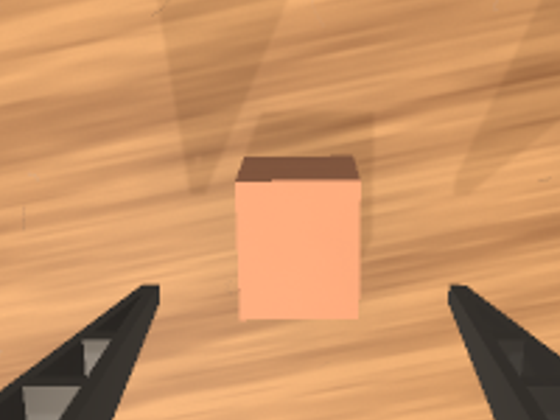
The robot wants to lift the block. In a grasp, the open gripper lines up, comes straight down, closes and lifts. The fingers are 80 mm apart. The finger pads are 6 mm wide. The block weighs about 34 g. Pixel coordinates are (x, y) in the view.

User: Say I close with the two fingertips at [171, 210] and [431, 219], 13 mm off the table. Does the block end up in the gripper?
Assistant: Yes.
